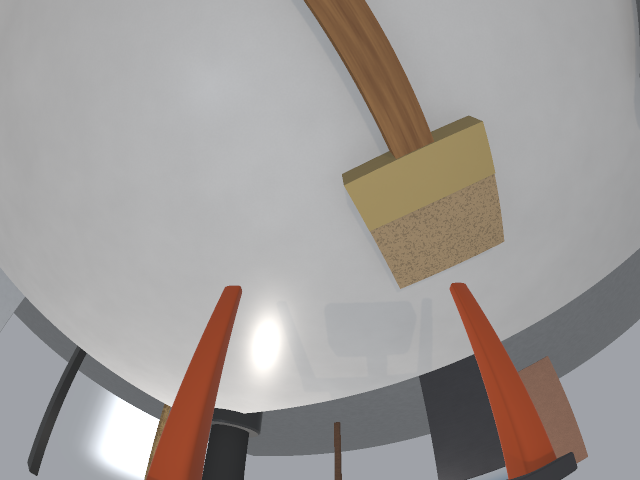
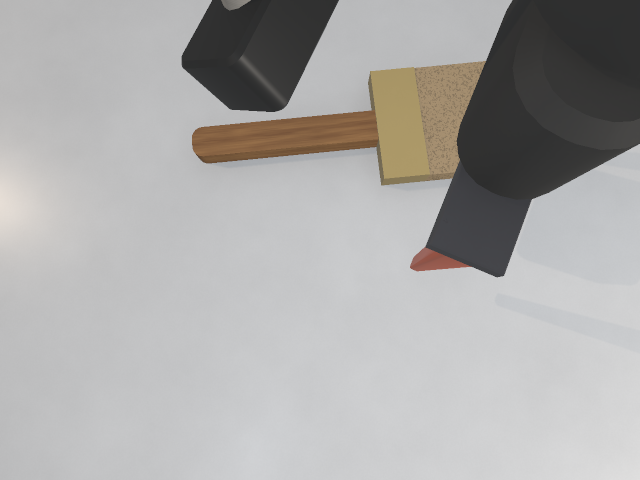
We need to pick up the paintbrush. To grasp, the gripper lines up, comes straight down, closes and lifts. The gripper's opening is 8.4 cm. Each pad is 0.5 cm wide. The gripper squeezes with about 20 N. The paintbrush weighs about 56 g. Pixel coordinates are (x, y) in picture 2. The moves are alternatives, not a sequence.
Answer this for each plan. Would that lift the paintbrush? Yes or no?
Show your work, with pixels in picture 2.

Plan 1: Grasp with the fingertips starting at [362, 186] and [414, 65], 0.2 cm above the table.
Way in: clear.
The fingers overlap it by 1.1 cm from their tips.
Width at the pads: 5.6 cm
Once gripped, the pads press on it about 30° from head-on.
Weight: about 56 g
Center of mass: [385, 127], 0.9 cm horizontally from the middle of where it's gripped
The pads can hold that.
Answer: Yes

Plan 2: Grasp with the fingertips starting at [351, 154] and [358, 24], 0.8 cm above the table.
Way in: clear.
The fingers overlap it by 0.4 cm from their tips.
Width at the pads: 1.7 cm
Once gripped, the pads press on it about 5° from head-on.
Weight: about 56 g
Center of mass: [385, 127], 2.0 cm horizontally from the middle of where it's gripped
The pads can hold that.
Answer: Yes
